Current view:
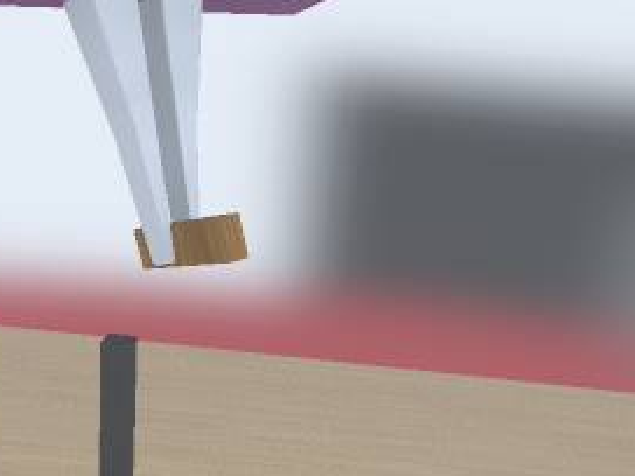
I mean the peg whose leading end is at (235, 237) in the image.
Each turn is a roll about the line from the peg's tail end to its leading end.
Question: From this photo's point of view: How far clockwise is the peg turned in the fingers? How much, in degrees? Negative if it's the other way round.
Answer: -7
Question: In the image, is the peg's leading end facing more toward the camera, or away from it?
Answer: Toward
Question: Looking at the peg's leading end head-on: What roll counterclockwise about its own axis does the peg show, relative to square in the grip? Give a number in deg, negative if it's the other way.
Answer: 7
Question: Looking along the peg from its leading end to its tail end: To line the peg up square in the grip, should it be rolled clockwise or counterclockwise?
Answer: Clockwise
